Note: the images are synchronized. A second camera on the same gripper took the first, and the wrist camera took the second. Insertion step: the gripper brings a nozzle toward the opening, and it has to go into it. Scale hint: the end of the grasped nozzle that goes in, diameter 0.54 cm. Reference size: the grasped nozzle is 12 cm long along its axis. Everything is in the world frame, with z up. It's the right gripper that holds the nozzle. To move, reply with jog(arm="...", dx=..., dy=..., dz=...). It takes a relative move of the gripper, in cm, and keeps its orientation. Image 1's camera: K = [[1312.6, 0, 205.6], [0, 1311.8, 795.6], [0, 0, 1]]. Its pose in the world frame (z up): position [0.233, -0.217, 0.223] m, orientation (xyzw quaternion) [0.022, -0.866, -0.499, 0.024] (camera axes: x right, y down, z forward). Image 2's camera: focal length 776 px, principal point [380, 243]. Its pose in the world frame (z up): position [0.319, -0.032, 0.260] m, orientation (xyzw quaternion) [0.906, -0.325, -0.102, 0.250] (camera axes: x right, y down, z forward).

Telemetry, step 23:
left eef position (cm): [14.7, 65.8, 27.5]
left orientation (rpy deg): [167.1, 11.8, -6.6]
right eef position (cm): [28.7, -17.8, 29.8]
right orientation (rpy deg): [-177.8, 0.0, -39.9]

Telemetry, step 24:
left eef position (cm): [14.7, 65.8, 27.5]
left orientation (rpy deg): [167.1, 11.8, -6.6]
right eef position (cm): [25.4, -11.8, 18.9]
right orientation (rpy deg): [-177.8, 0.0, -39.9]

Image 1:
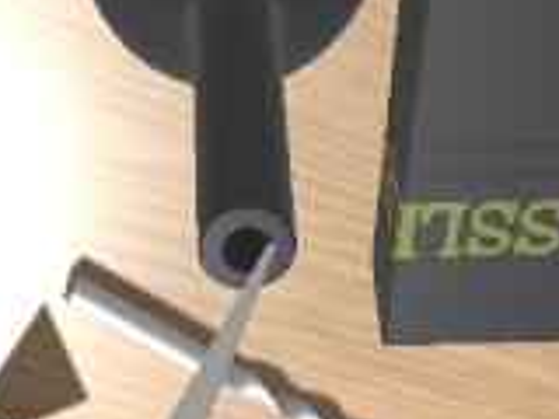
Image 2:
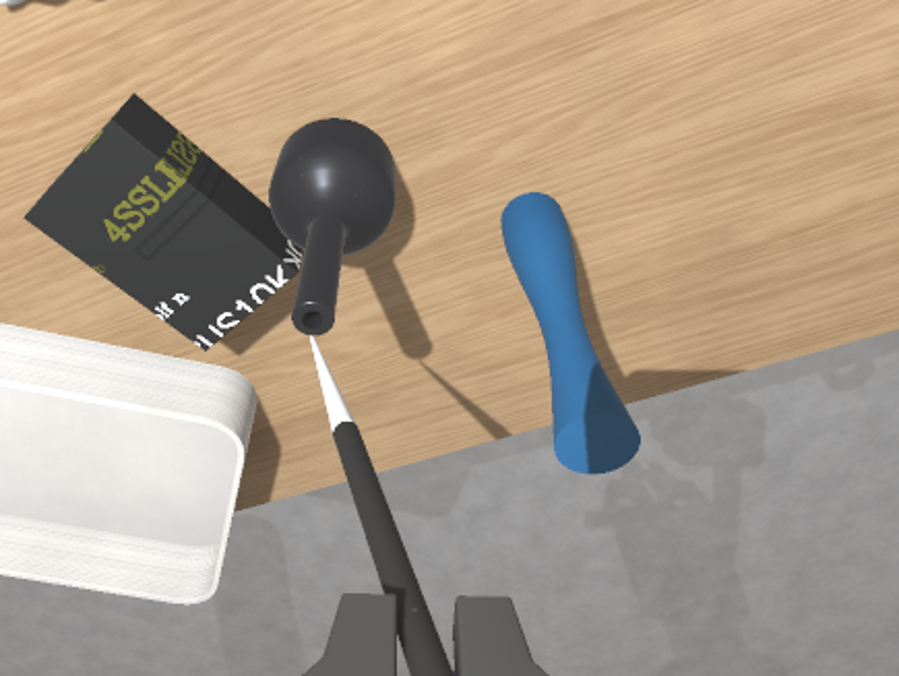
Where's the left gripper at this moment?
[14.7, 65.8, 27.5]
